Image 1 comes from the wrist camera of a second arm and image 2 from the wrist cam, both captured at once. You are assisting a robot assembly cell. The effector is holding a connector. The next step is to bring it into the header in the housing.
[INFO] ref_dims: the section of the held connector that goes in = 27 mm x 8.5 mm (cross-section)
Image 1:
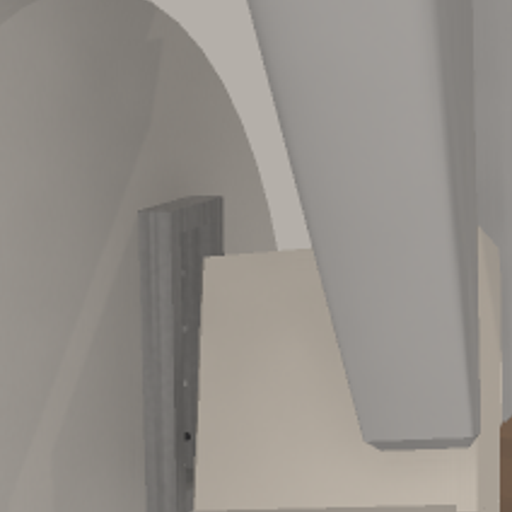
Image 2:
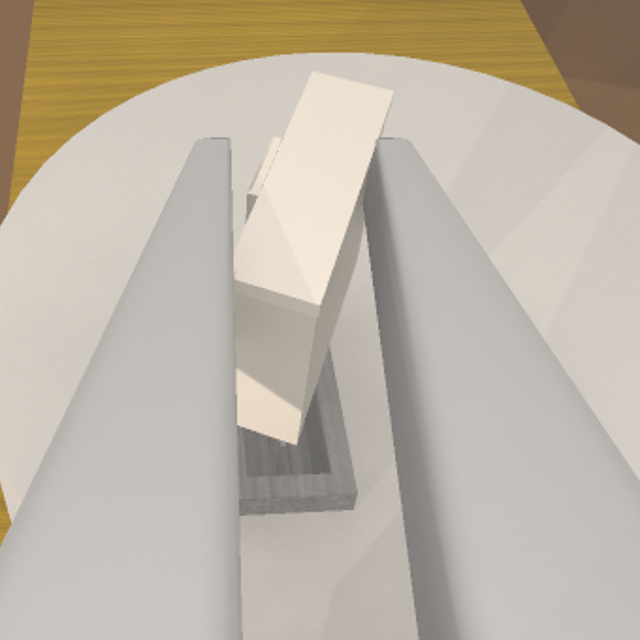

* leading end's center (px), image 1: (212, 390)
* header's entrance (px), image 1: (200, 356)
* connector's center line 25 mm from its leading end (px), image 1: (442, 378)
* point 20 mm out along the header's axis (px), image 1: (379, 367)
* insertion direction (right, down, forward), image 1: [-0.91, -0.07, 0.42]
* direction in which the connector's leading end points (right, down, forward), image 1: [-0.91, 0.05, 0.41]
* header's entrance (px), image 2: (275, 370)
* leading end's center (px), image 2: (294, 336)
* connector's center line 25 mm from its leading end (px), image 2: (311, 206)
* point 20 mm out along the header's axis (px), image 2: (287, 257)
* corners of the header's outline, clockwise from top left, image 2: (227, 283), (298, 280), (331, 473), (247, 477)
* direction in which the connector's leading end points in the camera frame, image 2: [0.00, 0.66, 0.75]
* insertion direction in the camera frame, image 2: [-0.02, 0.74, 0.68]
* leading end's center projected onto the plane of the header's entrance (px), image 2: (293, 348)
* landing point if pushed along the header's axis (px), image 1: (191, 389)
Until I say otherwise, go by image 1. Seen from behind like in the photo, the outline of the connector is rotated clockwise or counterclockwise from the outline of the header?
clockwise
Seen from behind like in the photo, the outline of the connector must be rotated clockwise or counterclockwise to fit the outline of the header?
counterclockwise
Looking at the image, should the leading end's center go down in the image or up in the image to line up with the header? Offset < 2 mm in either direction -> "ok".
up
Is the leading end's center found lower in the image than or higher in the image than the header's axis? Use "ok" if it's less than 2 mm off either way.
lower
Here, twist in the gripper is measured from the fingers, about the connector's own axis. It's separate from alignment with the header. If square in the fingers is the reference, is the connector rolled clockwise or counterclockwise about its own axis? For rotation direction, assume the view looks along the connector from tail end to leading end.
clockwise
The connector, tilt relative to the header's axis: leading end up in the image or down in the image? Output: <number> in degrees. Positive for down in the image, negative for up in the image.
6.5
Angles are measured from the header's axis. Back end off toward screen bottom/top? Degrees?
Toward screen top, 6.5°
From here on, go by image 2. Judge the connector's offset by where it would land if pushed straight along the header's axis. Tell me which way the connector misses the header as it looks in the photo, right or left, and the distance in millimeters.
Right, 1.9 millimeters
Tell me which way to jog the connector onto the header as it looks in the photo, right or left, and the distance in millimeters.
Left, 1.9 millimeters
